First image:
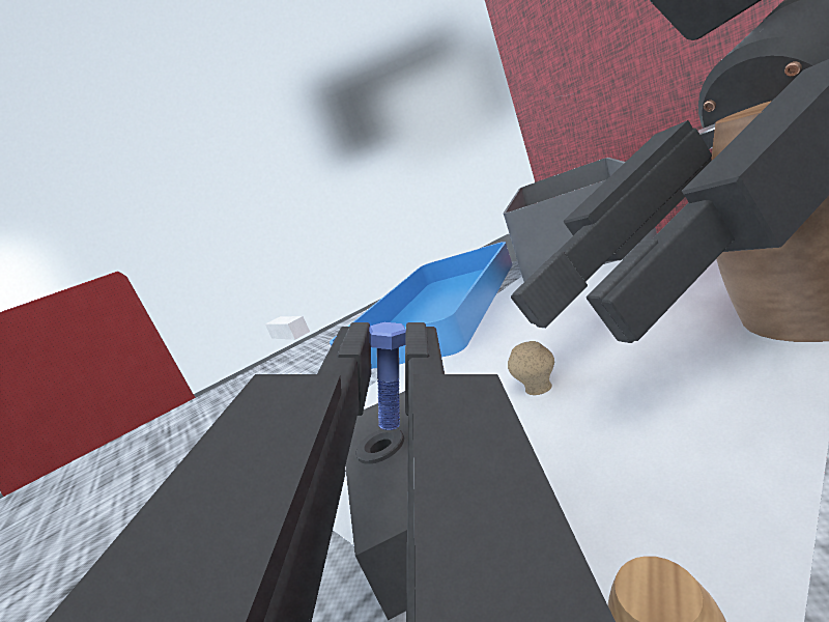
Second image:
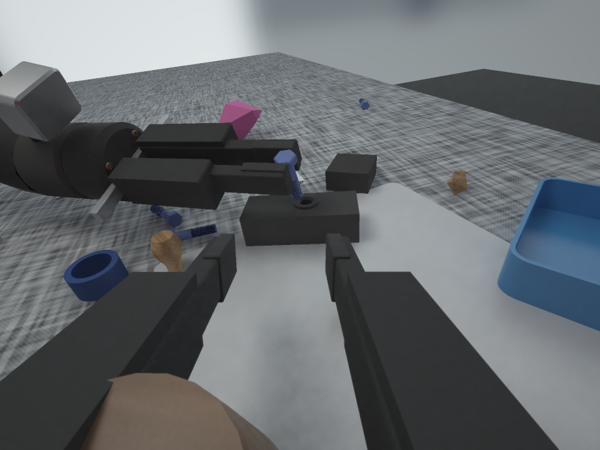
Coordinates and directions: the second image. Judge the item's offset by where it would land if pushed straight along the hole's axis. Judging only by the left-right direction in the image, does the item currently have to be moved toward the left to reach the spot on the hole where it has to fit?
No
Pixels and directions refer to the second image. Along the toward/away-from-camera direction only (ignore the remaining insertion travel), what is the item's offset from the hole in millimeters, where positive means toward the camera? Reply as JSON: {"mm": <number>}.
{"mm": 5.6}
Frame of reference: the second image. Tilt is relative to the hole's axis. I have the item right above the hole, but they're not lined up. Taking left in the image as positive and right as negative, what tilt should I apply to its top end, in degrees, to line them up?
-7°
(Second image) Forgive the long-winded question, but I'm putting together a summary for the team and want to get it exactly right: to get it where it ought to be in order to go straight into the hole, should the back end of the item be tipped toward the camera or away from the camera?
Away
